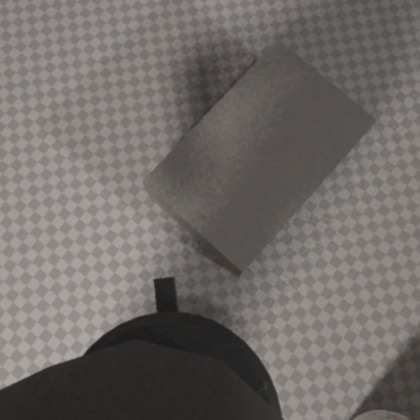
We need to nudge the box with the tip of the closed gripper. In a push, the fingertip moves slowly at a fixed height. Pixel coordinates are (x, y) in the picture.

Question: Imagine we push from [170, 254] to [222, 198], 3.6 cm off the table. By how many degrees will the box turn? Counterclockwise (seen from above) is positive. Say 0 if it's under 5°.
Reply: 0
